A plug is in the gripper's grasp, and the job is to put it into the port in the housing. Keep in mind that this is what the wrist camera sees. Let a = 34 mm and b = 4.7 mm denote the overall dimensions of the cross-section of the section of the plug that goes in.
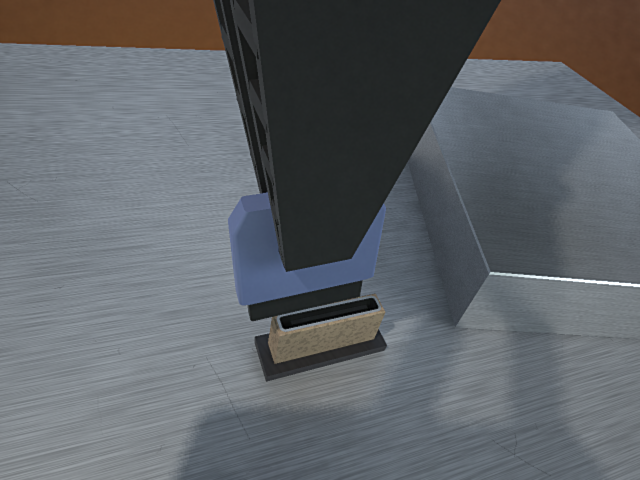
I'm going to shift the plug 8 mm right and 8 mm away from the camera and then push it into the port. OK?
Not yet. Swing the plug's upper end 7 deg right, pivoting on its lower end. Turn it 2 deg counterclockwise, as seen from its upper end. Then make that move, and guide it straight in.
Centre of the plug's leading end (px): (305, 303)
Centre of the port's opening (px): (330, 312)
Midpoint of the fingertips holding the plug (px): (306, 236)
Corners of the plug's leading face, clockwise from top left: (247, 309), (355, 286), (361, 297), (250, 322)
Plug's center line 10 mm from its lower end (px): (306, 280)
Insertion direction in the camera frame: [-0.18, 0.71, 0.68]
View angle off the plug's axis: 40 deg
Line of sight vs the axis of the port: 37 deg
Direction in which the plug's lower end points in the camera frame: [-0.07, 0.75, 0.66]
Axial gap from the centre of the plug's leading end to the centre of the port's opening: 12 mm
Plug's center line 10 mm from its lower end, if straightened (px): (310, 282)
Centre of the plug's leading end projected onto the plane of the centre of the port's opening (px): (300, 326)
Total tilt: 7 deg
